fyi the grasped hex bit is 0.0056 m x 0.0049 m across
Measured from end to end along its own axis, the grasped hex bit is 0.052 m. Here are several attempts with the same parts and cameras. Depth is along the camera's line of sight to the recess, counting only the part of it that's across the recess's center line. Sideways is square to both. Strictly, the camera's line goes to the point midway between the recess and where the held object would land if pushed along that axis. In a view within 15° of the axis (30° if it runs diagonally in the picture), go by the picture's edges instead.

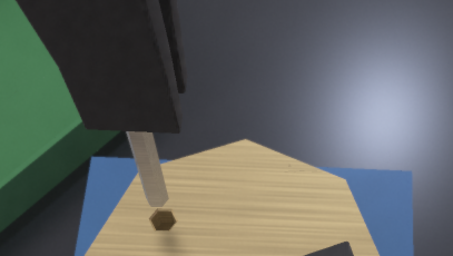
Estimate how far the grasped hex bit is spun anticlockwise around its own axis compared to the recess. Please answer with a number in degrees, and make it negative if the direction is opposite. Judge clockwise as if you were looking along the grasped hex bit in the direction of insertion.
0
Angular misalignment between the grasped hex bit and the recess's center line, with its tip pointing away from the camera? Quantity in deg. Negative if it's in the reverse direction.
0
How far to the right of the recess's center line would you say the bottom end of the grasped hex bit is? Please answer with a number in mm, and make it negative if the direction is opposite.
0
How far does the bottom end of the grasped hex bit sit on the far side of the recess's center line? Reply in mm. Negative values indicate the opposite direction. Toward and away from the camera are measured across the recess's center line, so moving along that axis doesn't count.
0
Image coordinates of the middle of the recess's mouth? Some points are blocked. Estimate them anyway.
(163, 219)
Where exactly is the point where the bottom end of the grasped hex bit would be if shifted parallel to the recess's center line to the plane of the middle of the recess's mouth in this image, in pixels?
(163, 219)

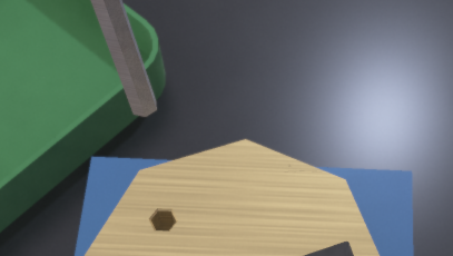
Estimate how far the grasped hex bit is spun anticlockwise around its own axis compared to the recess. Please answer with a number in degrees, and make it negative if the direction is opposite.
-18
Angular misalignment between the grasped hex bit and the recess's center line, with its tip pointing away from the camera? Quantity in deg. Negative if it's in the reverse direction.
-11
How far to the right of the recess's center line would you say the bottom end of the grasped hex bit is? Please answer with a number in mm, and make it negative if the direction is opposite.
2
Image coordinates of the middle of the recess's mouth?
(163, 219)
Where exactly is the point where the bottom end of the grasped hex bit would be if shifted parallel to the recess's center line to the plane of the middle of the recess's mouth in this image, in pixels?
(173, 219)

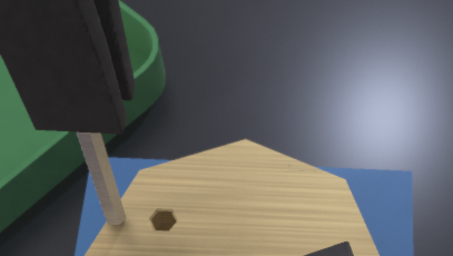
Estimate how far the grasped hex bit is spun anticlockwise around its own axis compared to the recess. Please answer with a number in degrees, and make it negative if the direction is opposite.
-3
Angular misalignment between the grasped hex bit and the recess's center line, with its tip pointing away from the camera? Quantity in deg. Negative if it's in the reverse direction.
-9
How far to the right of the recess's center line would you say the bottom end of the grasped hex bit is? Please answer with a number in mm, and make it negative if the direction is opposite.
-11
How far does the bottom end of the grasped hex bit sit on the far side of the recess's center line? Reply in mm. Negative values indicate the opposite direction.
4
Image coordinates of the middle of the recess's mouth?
(163, 219)
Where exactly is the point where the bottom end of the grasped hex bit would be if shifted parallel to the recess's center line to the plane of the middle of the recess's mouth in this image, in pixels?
(116, 218)

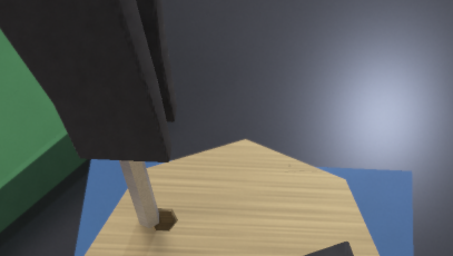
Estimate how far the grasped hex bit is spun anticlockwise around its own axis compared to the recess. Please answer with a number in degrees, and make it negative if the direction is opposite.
-23
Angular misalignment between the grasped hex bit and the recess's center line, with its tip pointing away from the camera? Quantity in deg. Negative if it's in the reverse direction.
0
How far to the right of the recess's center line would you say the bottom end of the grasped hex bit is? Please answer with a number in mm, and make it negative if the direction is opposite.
-3
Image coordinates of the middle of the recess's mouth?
(163, 219)
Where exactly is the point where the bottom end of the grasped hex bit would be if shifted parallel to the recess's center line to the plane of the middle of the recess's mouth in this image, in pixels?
(149, 219)

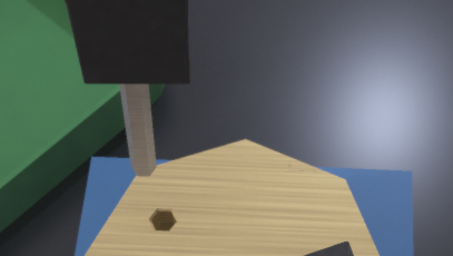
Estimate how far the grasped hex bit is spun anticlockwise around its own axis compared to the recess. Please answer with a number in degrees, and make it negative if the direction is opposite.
5
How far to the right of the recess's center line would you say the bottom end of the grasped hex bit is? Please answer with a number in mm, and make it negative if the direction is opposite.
-1
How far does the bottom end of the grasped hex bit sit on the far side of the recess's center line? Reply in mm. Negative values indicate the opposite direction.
-1
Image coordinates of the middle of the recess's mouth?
(163, 219)
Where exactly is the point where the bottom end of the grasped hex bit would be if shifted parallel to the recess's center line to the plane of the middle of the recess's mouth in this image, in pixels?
(160, 224)
